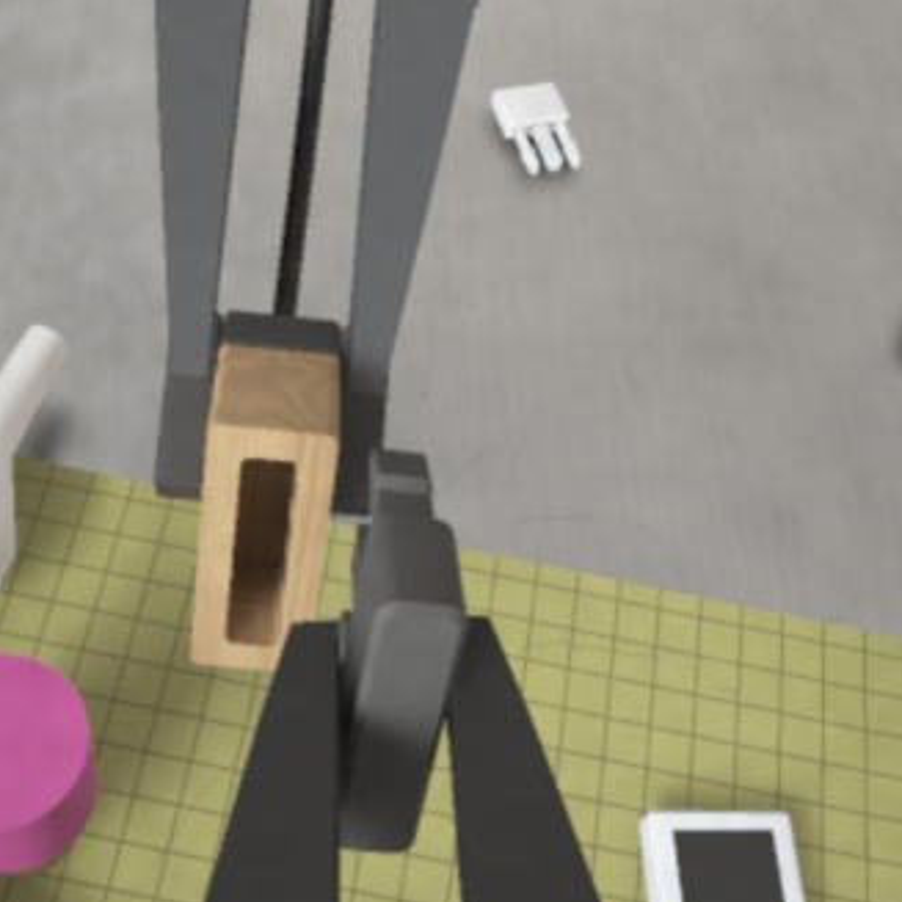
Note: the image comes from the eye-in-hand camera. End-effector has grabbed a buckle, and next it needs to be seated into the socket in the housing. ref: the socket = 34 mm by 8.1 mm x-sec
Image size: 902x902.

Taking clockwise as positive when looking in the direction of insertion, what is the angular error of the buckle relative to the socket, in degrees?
2°

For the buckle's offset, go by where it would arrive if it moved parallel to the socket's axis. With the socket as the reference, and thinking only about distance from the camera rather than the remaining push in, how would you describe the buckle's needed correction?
Further from the camera

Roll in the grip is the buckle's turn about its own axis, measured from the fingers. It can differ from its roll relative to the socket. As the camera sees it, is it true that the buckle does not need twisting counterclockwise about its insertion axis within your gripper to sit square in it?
No

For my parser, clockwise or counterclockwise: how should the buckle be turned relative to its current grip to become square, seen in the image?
counterclockwise

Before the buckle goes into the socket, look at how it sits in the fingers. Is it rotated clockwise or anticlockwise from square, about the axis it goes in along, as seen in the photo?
It's rotated clockwise from square.

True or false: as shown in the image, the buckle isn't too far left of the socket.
True

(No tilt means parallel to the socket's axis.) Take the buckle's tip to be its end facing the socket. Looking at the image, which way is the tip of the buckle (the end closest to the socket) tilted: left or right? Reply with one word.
left

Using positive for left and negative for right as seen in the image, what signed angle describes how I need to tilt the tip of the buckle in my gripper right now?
-2°

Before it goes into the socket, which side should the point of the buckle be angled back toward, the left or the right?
It should be angled back toward the right.

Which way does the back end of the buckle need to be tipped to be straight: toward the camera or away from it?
The back end needs to be tipped away from the camera.

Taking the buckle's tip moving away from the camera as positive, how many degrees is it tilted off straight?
4°

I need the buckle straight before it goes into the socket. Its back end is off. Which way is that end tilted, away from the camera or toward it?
Toward the camera.
